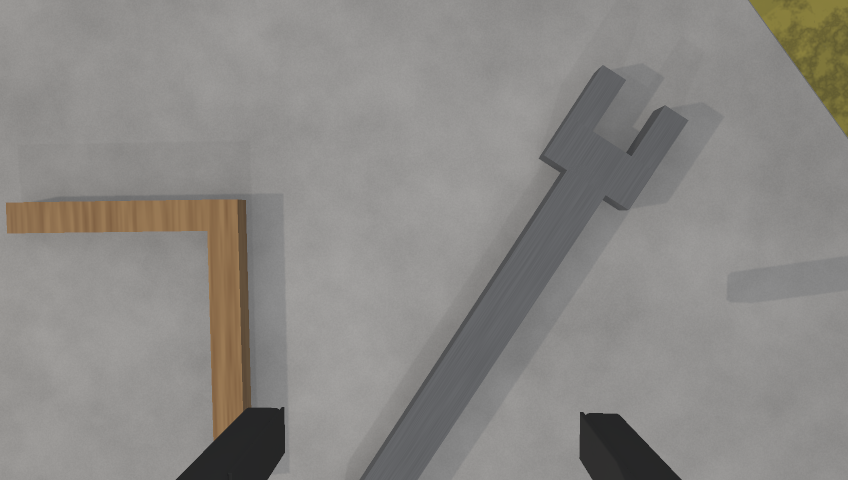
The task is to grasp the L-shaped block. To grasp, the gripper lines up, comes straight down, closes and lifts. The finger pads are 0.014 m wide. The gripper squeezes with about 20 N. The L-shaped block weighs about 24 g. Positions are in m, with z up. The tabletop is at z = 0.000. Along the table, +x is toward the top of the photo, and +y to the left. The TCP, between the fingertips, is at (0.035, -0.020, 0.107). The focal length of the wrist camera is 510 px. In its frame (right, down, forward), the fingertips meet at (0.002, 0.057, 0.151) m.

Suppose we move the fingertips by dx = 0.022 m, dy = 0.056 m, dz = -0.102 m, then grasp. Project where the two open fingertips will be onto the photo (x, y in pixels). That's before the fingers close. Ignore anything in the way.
(231, 300) and (406, 303)

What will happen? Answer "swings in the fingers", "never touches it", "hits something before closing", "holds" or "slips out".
hits something before closing

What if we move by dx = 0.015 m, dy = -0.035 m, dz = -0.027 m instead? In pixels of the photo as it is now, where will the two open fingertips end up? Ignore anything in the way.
(406, 356) and (659, 359)

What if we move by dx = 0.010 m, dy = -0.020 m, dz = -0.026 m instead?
(363, 372) and (616, 376)

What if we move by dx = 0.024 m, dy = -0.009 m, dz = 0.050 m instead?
(254, 412) and (702, 420)

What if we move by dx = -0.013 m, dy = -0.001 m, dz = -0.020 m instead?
(304, 444) and (563, 449)

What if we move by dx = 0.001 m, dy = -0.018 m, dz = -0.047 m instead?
(366, 378) and (591, 382)

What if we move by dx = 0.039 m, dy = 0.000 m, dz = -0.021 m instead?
(302, 289) and (562, 293)
